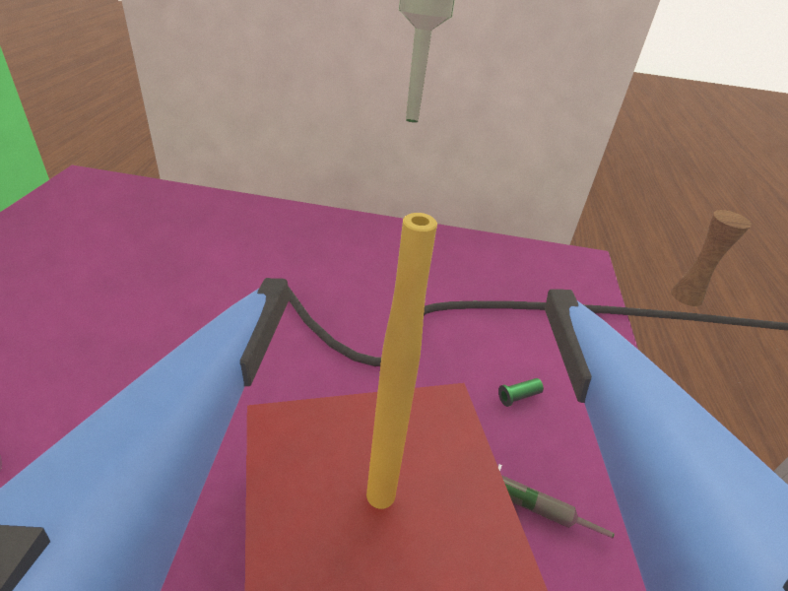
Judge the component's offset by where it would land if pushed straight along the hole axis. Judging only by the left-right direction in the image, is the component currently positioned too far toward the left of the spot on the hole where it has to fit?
Yes
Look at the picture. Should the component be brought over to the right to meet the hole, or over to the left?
right
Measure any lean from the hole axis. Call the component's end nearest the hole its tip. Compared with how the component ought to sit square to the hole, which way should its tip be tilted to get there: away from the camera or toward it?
Away from the camera
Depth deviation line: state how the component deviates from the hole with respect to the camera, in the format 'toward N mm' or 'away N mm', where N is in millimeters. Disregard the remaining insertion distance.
away 1.3 mm
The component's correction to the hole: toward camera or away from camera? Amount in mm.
Toward camera, 1.3 mm.
